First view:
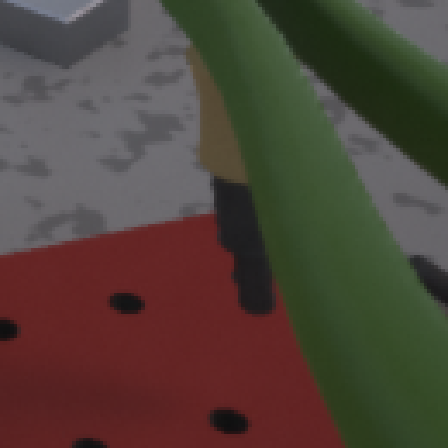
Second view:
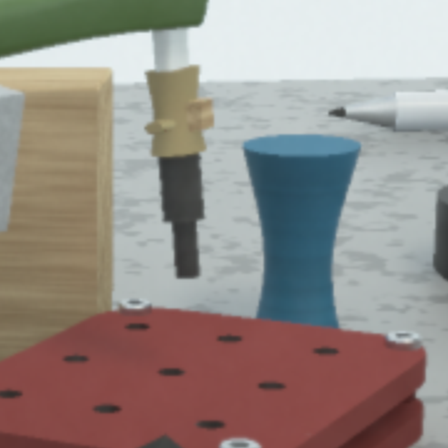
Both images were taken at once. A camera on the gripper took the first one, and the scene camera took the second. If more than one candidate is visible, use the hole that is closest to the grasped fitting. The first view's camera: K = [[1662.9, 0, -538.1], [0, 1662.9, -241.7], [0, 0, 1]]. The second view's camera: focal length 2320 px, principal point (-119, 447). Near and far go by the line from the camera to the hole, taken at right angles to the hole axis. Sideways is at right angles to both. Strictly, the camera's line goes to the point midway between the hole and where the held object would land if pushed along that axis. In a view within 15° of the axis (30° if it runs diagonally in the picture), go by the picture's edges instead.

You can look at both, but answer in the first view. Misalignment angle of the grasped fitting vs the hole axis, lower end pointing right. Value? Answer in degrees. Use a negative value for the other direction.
+7
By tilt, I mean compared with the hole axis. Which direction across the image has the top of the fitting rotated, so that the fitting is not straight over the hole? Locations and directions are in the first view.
Left
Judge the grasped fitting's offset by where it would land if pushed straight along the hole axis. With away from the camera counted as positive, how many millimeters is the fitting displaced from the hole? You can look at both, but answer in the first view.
1.3 mm
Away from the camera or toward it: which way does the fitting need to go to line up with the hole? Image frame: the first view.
toward
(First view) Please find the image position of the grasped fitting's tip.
(257, 304)
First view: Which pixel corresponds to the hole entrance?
(228, 421)
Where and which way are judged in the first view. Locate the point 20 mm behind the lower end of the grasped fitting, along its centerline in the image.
(240, 155)
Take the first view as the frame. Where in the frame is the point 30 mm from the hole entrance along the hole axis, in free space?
(236, 203)
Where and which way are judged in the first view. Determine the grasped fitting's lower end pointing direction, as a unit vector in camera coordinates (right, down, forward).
[0.24, 0.92, 0.30]
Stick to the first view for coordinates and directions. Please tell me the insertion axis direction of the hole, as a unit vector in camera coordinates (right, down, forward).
[0.12, 0.94, 0.32]
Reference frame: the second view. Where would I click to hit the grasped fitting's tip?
(188, 277)
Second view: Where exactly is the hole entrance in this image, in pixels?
(171, 372)
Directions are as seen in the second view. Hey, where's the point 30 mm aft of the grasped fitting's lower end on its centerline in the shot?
(173, 85)
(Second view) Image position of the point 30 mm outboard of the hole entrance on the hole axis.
(173, 187)
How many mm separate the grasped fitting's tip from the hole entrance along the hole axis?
16.0 mm
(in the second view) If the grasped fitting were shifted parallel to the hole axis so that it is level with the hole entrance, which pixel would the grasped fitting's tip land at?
(186, 374)
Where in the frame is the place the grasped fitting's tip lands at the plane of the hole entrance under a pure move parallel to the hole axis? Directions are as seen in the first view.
(252, 418)
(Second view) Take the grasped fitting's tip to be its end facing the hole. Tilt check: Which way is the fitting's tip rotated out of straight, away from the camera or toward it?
The tip is rotated 5° toward the camera.
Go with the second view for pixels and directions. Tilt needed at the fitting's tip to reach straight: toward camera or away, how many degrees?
Away, 5°
